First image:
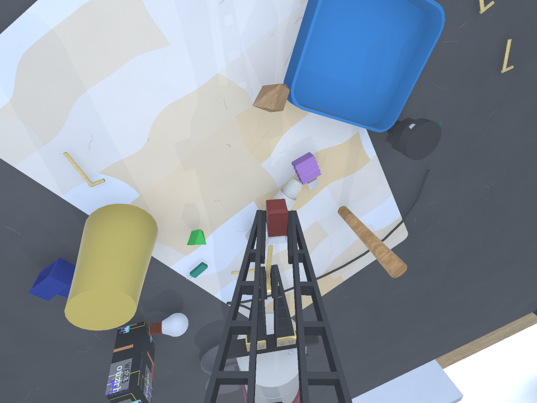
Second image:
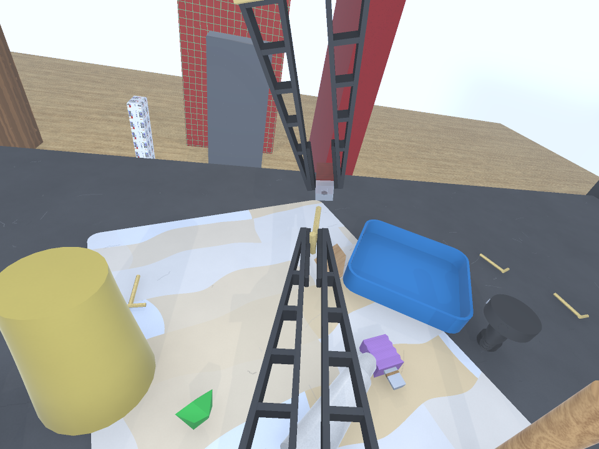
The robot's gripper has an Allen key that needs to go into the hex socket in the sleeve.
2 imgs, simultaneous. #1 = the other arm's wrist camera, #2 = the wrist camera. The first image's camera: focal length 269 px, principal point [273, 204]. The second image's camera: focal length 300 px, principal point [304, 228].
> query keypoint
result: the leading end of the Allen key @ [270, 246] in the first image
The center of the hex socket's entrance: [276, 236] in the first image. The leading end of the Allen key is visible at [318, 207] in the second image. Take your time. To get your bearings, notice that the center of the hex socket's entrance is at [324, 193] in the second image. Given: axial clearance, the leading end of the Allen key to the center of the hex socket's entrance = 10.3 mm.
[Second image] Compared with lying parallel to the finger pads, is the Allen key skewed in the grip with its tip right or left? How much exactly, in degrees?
right, 5 deg
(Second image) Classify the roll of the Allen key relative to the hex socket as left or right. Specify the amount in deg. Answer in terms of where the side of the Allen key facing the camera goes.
Hard to tell from this view: somewhere between 27 deg left and 25 deg right. I'd look again from closer, or from another side.
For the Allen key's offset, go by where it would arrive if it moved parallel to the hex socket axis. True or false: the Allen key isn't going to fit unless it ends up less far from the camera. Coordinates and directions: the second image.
True
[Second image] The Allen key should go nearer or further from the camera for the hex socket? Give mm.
Nearer, 1.9 mm.
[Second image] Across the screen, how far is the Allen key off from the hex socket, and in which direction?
2.9 mm to the left
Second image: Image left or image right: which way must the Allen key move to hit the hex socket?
Image right
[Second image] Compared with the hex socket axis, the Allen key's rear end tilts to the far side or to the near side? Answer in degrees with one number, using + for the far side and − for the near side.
-1
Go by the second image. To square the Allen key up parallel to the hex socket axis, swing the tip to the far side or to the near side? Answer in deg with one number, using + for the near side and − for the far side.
1
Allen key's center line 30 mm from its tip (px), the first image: [267, 276]
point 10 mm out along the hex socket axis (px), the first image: [275, 248]
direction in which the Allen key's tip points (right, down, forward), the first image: [0.07, -0.76, -0.64]
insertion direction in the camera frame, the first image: [0.01, -0.75, -0.66]
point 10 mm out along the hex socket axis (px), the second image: [324, 205]
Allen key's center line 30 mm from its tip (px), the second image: [312, 249]
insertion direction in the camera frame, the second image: [0.06, -0.71, 0.70]
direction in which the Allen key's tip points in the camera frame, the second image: [0.13, -0.69, 0.71]
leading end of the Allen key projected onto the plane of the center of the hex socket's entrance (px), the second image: [319, 195]
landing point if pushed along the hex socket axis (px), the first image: [270, 234]
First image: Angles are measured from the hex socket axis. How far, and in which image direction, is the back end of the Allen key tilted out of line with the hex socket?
4° to the left
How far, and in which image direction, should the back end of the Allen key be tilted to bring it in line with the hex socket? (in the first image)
4° to the right
